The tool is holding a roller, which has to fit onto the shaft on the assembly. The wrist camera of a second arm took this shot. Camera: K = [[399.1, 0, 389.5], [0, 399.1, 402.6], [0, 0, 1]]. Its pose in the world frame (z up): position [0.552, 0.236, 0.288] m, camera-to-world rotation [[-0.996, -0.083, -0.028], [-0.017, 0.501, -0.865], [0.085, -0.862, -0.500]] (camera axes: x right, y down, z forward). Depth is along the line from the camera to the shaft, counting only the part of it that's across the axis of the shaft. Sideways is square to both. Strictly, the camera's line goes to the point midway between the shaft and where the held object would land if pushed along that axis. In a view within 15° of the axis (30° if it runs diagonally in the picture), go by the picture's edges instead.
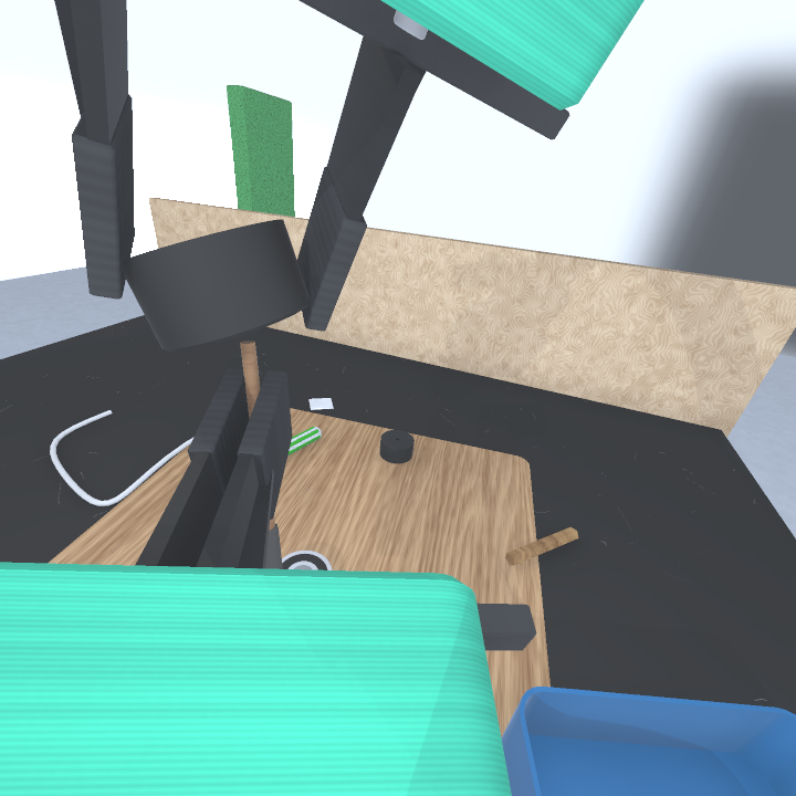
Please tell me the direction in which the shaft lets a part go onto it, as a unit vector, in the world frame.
[-0.08, 0.18, -0.98]
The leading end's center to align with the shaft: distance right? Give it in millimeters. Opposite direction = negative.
1.4
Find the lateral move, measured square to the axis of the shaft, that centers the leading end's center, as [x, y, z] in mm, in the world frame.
[-1.0, -1.3, -0.1]
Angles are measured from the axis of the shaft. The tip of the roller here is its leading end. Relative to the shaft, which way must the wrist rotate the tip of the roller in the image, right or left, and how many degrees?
Left, 16 degrees
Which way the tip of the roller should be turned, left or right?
It should be turned to the left.
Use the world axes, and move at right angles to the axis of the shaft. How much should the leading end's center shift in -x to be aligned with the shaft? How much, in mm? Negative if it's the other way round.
1.0
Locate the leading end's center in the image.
[240, 323]
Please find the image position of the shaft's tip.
[247, 342]
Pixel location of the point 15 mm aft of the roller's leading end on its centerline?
[215, 266]
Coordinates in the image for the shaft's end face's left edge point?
[240, 342]
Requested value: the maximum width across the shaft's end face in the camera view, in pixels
15
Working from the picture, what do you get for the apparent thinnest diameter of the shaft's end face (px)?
3
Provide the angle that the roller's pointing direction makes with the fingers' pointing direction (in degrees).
44
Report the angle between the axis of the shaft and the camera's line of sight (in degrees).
79
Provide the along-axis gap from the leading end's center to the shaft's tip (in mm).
5.2
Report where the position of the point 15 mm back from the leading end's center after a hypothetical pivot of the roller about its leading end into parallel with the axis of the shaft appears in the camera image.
[232, 263]
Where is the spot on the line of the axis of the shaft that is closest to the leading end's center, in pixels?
[245, 323]
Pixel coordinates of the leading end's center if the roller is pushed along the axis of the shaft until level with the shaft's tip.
[242, 343]
